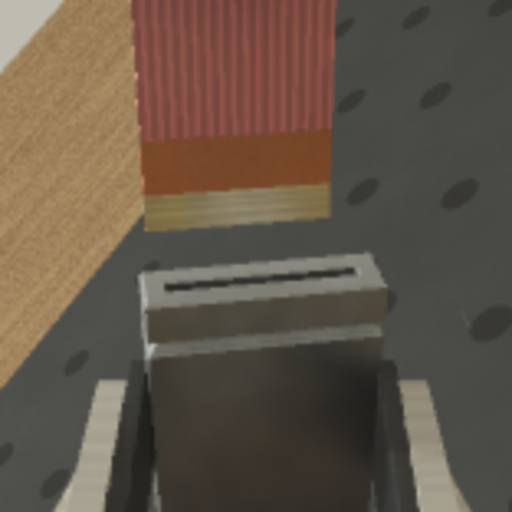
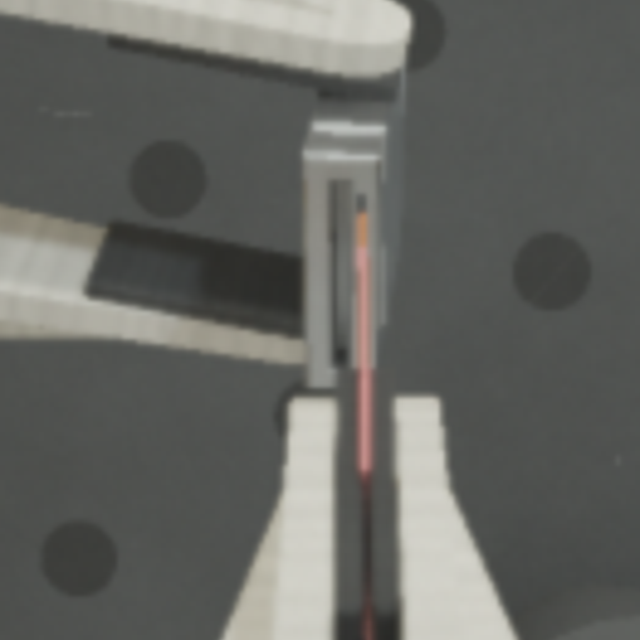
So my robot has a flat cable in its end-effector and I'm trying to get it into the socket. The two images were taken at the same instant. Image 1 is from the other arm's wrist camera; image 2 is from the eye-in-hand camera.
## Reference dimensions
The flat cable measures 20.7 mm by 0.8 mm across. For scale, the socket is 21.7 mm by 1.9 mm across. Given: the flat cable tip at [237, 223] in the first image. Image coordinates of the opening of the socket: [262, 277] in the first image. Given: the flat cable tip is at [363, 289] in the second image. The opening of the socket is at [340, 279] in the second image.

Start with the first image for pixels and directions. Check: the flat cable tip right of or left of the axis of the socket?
Left
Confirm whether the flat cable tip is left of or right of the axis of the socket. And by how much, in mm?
Left, 2.8 mm
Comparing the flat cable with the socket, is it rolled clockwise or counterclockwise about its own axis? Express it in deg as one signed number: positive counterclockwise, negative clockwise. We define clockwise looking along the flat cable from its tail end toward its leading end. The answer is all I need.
+1
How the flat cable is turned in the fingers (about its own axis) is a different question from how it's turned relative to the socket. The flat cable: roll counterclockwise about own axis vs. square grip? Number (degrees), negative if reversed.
0
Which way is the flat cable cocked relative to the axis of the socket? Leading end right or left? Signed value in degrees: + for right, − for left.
0
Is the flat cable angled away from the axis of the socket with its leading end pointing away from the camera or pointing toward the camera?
Toward
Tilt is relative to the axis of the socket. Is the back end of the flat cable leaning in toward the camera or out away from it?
away
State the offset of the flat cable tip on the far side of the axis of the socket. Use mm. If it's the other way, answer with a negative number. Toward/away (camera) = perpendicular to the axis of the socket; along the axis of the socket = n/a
+2.4
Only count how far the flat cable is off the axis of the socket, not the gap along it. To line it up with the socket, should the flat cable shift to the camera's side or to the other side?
the camera's side
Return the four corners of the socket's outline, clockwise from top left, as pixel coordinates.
[165, 281], [354, 265], [358, 273], [167, 290]
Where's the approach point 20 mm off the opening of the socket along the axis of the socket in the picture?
[263, 106]
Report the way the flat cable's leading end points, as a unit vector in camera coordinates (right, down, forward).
[0.00, 0.83, 0.55]
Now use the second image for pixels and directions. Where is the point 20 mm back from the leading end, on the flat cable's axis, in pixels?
[365, 407]
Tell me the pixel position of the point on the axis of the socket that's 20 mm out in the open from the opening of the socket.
[318, 389]
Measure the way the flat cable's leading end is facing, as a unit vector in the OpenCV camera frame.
[-0.01, -0.63, 0.77]
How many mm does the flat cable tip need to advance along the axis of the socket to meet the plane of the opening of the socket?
5.5 mm
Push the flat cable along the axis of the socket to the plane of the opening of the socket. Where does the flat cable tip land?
[368, 260]
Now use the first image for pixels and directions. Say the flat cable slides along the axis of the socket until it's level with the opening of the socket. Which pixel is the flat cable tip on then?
[238, 266]
